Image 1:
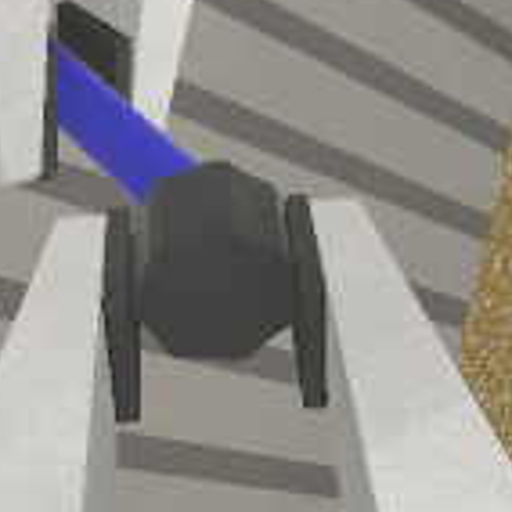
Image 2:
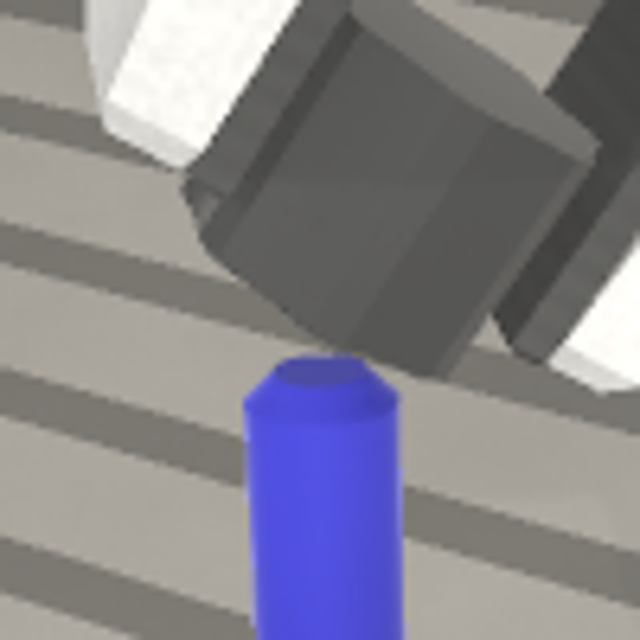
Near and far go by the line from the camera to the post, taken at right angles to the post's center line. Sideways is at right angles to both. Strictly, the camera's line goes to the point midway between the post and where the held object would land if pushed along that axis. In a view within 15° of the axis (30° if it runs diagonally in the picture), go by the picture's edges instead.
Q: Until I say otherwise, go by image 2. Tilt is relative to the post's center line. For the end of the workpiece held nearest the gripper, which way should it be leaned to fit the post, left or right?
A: left
